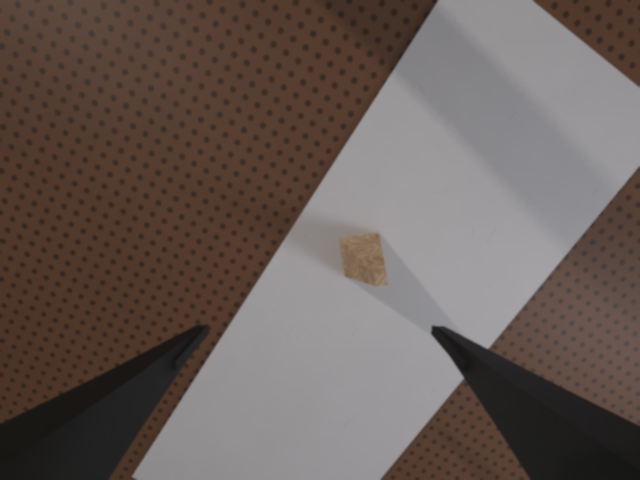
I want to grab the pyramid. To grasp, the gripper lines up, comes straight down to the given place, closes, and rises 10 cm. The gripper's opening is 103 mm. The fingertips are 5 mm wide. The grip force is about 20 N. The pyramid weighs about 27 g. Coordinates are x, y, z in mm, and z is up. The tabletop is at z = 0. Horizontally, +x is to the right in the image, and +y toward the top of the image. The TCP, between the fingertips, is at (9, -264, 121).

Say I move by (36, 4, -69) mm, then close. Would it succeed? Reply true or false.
true

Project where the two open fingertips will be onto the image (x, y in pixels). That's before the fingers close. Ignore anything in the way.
(299, 276) and (438, 277)

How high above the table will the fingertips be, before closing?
52 mm

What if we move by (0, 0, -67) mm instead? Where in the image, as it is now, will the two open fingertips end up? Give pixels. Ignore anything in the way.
(250, 282) and (390, 283)

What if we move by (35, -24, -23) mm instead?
(291, 348) and (472, 348)
